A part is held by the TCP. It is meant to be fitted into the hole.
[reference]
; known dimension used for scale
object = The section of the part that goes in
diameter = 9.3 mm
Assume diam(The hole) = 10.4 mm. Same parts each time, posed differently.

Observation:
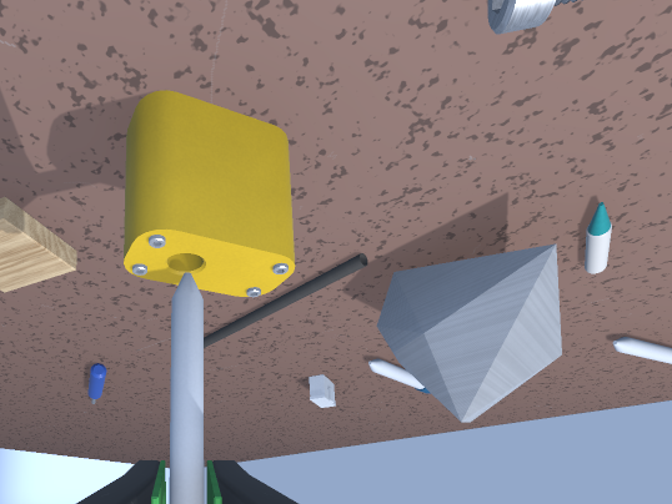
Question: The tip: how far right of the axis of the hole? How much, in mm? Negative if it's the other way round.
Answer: 0.7
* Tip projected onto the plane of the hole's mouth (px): (187, 273)

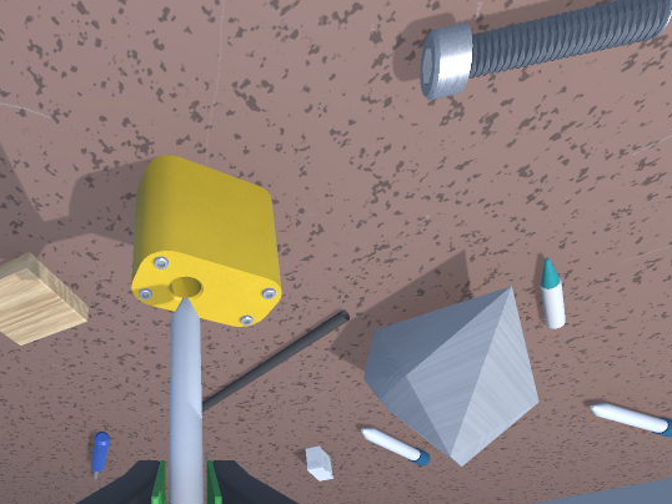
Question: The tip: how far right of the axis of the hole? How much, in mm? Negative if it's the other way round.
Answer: 0.0
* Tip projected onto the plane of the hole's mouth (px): (185, 289)

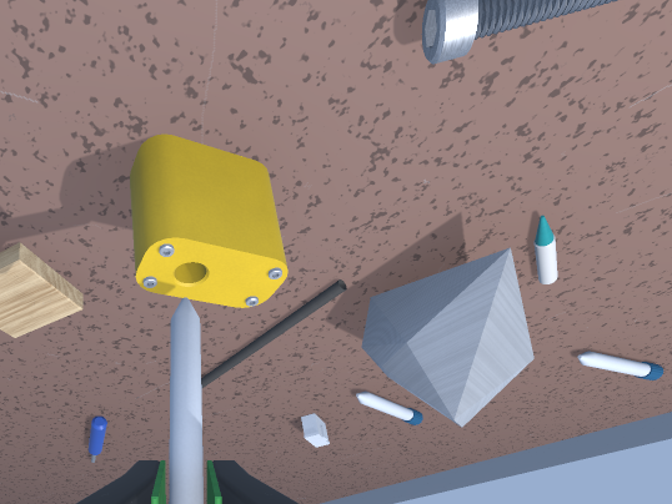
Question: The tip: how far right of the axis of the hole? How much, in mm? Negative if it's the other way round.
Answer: -2.5
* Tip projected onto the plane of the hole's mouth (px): (183, 283)

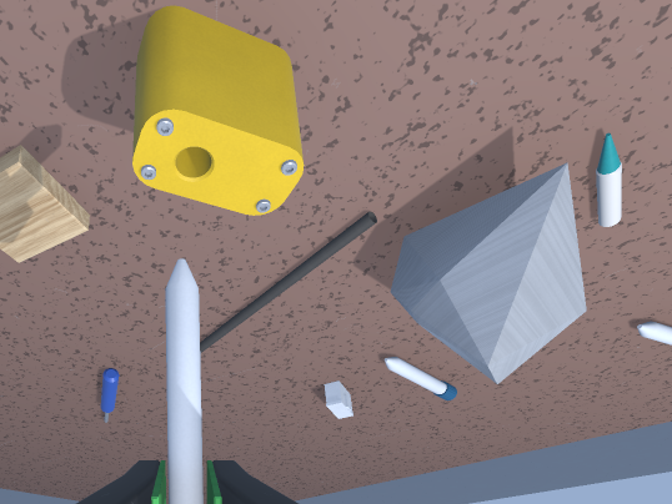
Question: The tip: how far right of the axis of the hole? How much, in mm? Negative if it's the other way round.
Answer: -3.7
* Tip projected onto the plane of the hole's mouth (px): (181, 181)

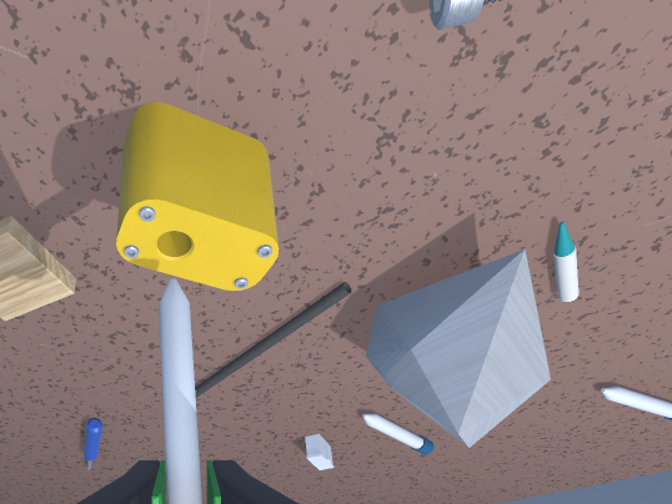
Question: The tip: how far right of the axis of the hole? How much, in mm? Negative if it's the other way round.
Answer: -0.4
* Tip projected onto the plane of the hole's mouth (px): (173, 257)

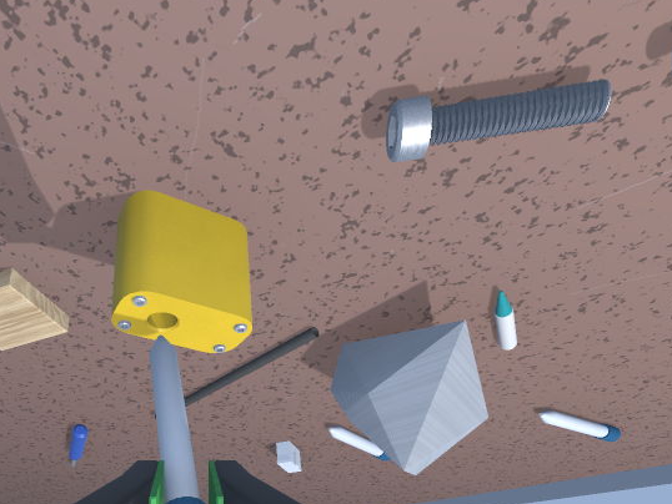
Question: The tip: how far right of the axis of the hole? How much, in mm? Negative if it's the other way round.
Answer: -0.4
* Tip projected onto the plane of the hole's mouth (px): (160, 330)

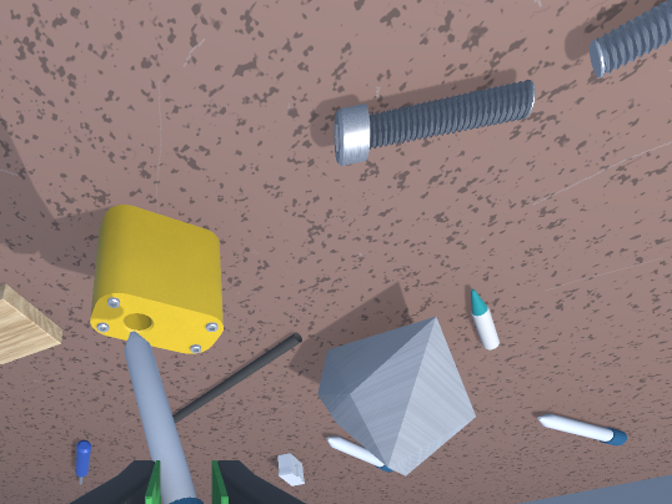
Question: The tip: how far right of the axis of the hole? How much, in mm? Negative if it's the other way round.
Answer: -1.5
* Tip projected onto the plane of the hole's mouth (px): (134, 308)

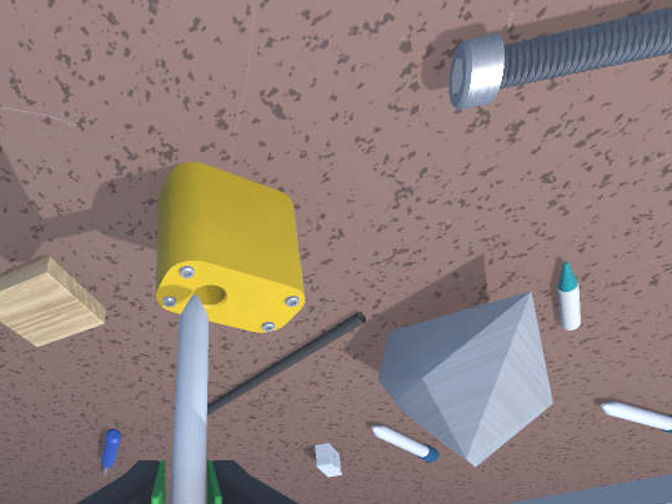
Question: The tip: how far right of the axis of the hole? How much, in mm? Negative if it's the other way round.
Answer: -4.7
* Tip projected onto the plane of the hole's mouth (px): (194, 290)
